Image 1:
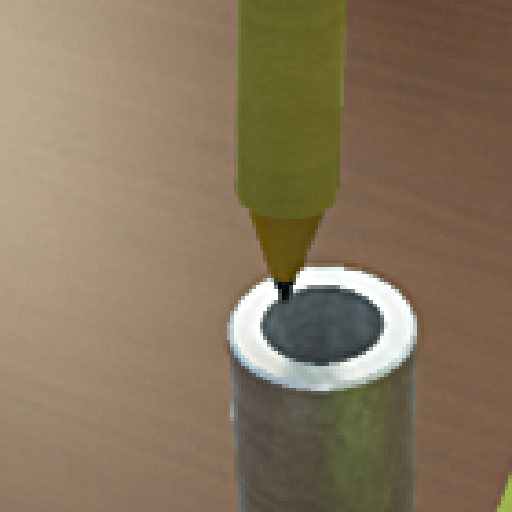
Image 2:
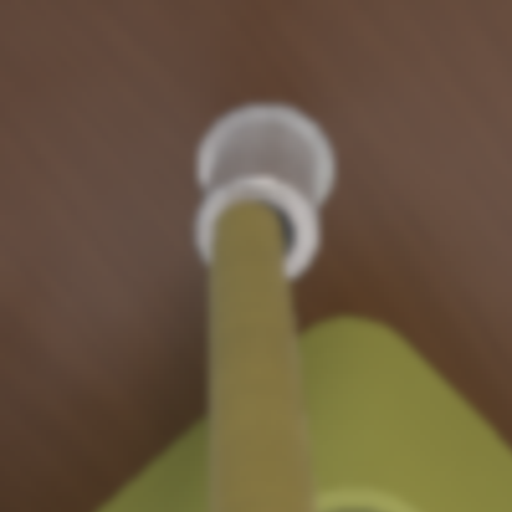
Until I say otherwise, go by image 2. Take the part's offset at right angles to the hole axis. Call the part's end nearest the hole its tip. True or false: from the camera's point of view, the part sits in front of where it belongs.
True
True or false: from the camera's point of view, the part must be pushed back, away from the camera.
True
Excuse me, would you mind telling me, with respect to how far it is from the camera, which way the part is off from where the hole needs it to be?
Too near the camera
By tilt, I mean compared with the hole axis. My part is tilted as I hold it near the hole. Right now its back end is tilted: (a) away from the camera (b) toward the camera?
b
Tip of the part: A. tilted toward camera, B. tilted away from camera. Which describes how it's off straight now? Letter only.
B
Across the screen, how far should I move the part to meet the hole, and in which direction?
2 mm to the right
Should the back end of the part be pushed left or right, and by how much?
Left, 4°
